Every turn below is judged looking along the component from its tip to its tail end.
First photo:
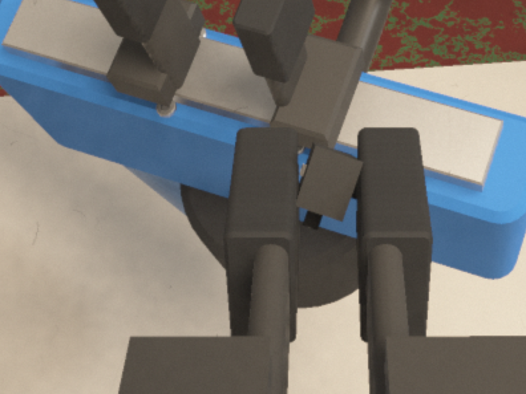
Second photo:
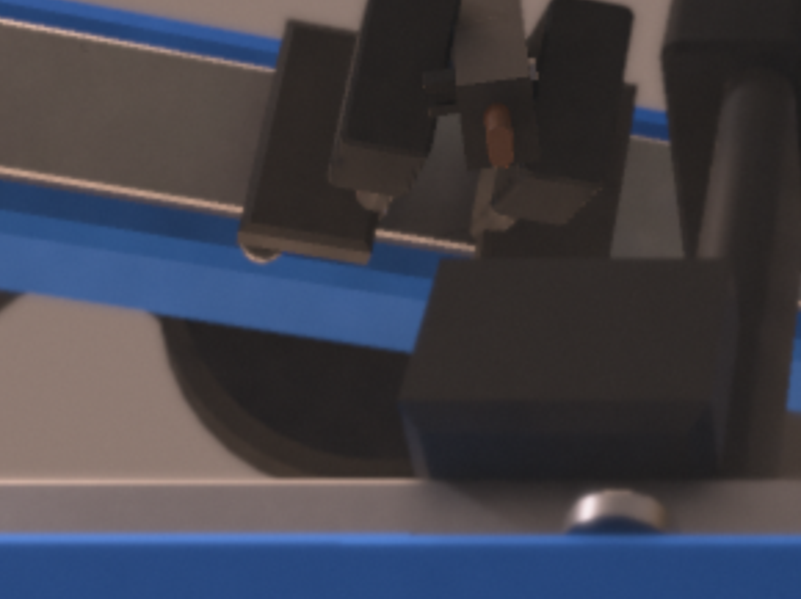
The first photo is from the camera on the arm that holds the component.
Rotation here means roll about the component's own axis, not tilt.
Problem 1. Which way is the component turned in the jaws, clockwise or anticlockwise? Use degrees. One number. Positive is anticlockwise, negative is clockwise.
19

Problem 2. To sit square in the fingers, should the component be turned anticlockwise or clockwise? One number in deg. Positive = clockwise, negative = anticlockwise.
19
